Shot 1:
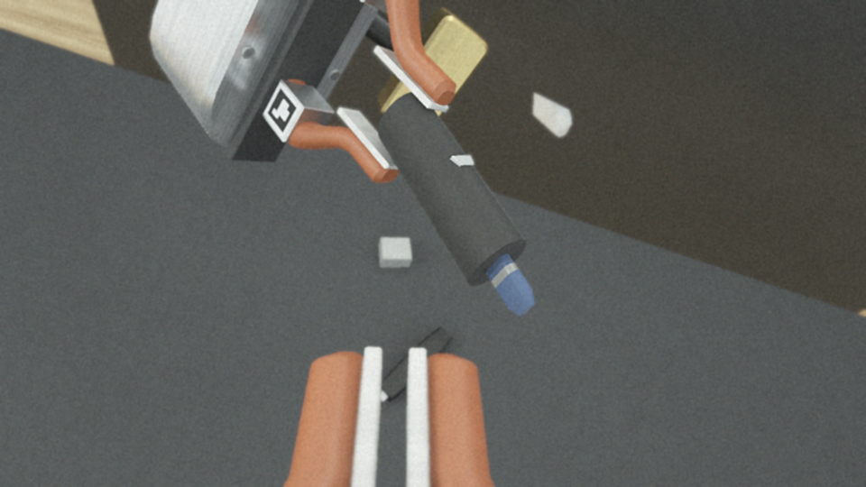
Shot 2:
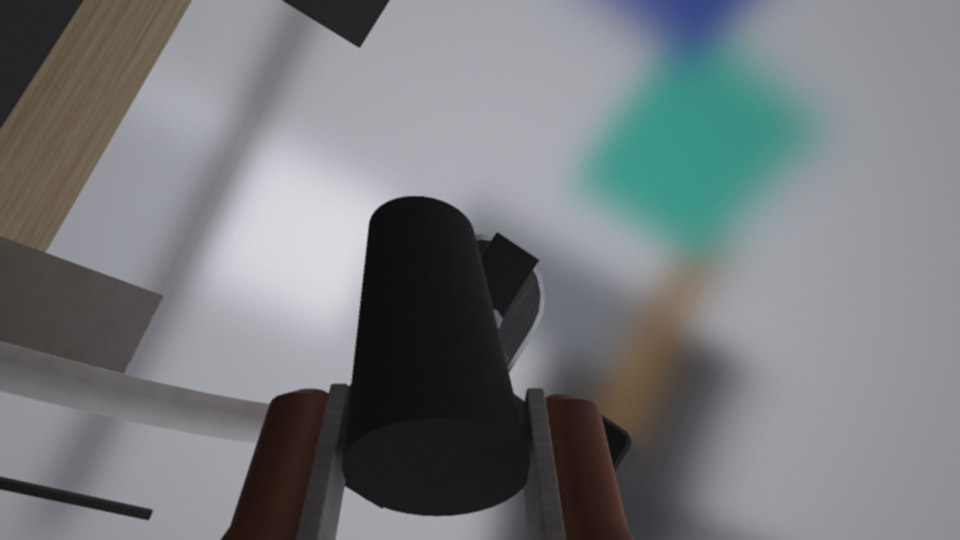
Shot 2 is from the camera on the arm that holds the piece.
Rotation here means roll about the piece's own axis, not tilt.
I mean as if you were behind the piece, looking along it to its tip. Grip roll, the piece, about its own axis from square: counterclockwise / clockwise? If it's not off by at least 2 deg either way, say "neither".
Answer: Clockwise
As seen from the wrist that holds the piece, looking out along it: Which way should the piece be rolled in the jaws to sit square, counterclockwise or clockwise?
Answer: Counterclockwise
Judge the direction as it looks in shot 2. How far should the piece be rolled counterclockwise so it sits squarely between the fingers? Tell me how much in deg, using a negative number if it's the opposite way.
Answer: 14
